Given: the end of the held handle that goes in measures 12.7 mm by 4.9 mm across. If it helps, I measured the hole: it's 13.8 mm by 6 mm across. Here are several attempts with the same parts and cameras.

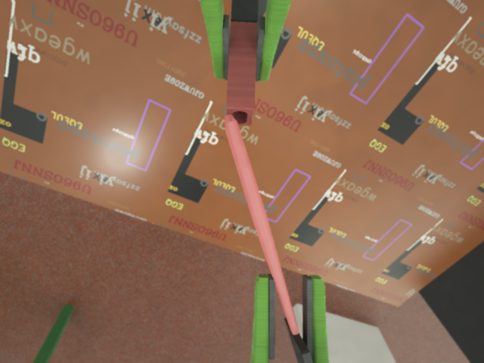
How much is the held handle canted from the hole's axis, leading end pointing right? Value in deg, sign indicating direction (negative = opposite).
-19.3
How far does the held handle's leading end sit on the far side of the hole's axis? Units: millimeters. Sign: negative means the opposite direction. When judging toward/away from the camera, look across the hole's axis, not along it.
-0.5
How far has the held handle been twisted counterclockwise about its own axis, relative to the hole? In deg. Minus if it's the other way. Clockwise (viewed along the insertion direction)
0.0

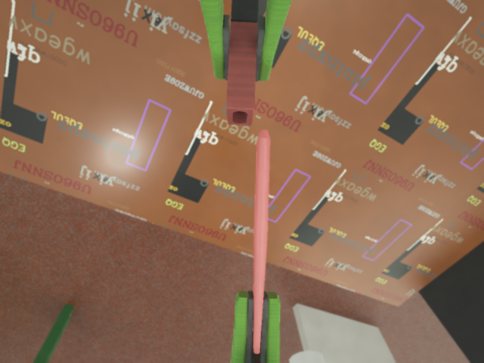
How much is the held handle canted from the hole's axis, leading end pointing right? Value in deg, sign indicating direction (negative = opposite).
-0.1
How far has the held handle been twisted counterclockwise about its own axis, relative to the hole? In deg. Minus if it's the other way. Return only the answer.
2.1

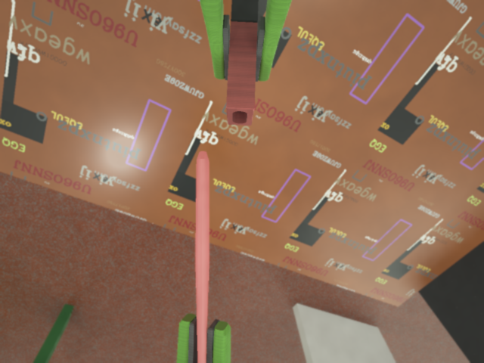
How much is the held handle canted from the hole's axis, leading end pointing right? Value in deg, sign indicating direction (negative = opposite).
-3.5
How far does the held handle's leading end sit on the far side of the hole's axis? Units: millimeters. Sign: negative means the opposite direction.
5.6
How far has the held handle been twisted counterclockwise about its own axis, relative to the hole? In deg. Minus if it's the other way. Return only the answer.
-4.3
